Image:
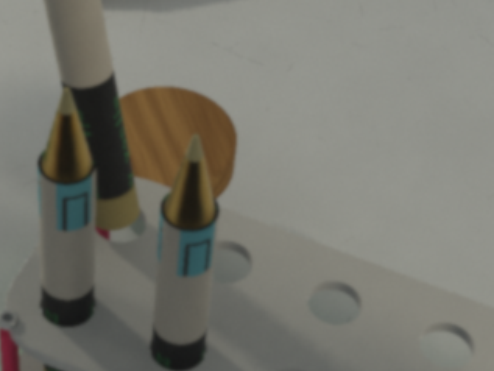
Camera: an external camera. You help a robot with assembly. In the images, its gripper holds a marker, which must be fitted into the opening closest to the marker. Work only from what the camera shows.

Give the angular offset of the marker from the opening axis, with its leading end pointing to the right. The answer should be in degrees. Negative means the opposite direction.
10
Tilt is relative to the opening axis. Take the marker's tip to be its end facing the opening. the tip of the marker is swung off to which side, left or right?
right
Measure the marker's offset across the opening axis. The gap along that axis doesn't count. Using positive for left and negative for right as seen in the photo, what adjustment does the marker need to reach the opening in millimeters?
-1 mm
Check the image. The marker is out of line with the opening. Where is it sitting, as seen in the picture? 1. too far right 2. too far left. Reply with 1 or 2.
2
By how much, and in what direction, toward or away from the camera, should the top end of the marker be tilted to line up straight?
9° toward the camera
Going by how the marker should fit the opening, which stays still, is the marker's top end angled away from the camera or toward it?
The top end is angled 9 degrees away from the camera.
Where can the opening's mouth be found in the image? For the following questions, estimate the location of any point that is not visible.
[120, 221]
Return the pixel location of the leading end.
[115, 216]
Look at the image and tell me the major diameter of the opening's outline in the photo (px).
53 px
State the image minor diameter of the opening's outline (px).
41 px
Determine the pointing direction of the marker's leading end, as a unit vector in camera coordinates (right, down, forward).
[0.10, 0.77, 0.63]
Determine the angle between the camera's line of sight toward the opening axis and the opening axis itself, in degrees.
40 degrees
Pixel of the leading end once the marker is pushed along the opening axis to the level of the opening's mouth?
[115, 224]
